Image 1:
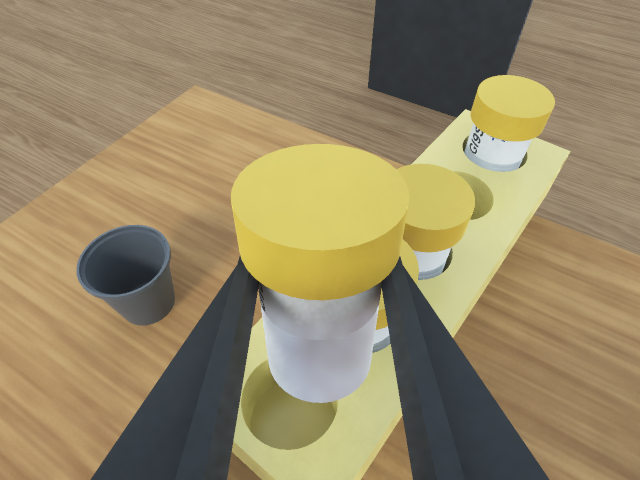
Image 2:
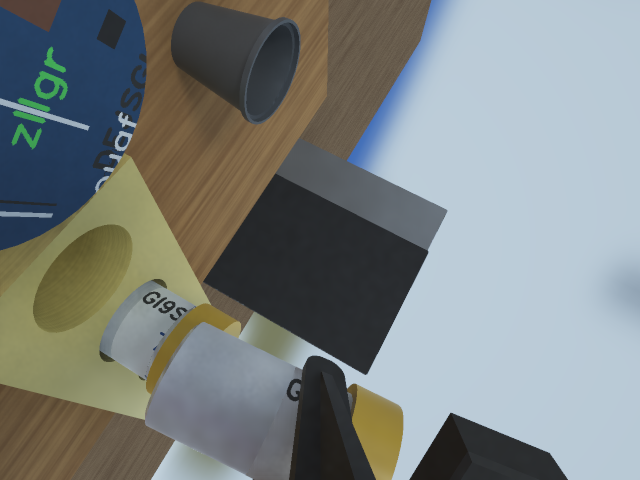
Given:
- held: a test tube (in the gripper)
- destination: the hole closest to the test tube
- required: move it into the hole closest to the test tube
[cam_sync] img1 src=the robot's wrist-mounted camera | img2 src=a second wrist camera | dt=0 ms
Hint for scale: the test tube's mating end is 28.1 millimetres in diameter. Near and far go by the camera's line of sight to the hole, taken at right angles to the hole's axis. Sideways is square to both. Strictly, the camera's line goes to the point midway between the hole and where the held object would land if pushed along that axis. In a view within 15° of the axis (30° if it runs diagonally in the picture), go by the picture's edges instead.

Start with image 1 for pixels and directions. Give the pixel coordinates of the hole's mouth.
[289, 398]
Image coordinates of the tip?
[319, 356]
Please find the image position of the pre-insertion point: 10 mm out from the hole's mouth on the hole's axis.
[288, 386]
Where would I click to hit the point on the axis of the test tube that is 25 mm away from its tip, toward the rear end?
[319, 297]
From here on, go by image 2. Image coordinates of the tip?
[174, 370]
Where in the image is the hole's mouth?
[88, 278]
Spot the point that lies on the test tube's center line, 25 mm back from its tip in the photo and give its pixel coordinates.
[261, 413]
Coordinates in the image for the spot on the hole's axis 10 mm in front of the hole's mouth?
[118, 296]
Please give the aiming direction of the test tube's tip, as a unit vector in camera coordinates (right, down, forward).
[-0.90, -0.43, 0.02]
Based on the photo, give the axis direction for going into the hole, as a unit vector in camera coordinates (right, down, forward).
[-0.87, -0.46, 0.17]
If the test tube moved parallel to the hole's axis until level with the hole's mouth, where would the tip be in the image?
[77, 310]
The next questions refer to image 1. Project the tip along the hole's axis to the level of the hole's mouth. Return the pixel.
[319, 397]
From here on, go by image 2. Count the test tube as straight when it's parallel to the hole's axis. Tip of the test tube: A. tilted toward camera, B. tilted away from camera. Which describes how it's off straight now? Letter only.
A
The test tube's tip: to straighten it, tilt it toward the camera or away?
Away, by 7°.
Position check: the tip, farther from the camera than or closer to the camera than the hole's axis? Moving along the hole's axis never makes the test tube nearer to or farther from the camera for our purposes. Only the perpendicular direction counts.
Farther
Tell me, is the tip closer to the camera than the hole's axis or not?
No
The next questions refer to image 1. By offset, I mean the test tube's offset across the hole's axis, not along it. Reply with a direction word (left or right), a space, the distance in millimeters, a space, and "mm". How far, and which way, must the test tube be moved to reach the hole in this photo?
left 10 mm
